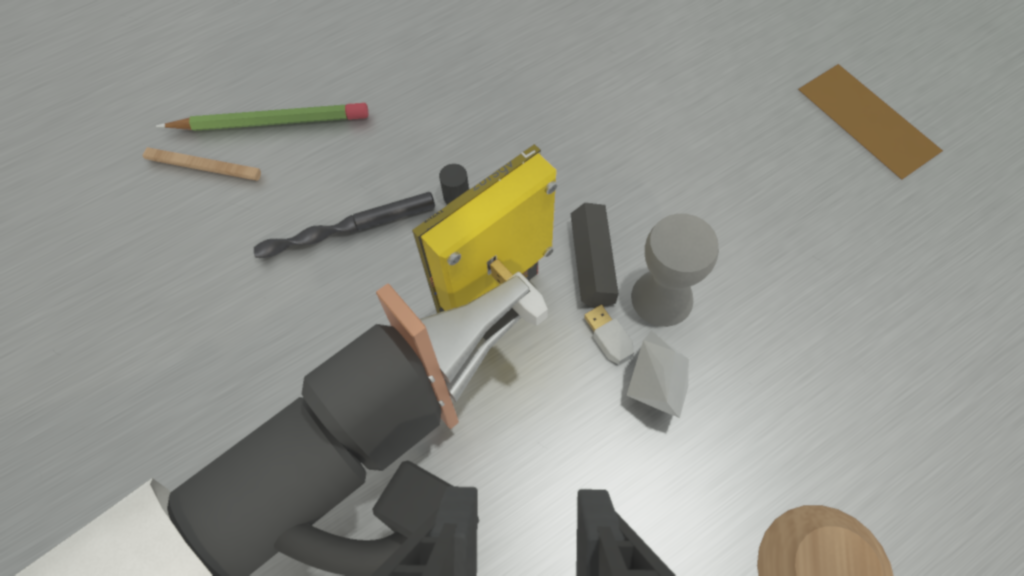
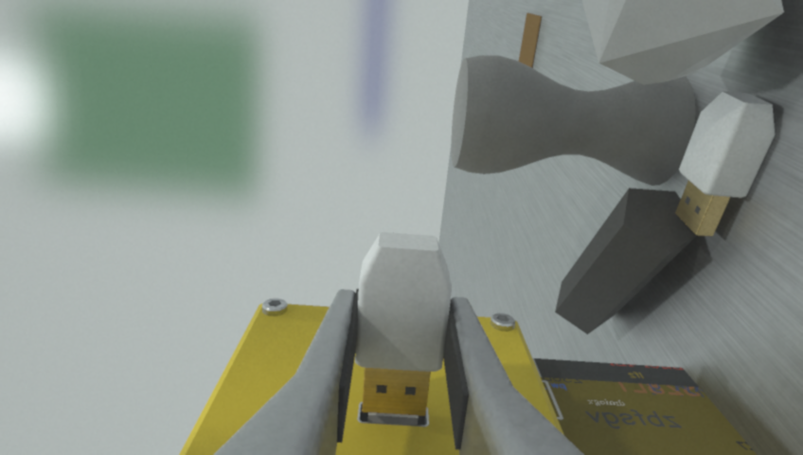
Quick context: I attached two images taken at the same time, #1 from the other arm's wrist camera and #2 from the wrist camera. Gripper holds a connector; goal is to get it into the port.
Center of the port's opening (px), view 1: (492, 265)
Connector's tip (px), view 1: (494, 267)
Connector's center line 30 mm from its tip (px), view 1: (536, 311)
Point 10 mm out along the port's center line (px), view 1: (505, 279)
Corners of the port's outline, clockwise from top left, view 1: (486, 261), (495, 255), (496, 268), (488, 274)
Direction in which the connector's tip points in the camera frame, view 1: [-0.65, -0.68, 0.34]
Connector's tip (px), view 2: (394, 406)
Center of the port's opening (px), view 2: (393, 413)
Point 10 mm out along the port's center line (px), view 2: (397, 370)
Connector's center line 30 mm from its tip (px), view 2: (406, 263)
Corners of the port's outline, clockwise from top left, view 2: (361, 402), (425, 406), (427, 425), (359, 421)
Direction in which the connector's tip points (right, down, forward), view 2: [-0.08, 0.93, 0.35]
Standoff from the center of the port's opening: 1.6 mm
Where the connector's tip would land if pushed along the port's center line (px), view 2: (393, 413)
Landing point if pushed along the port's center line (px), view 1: (492, 265)
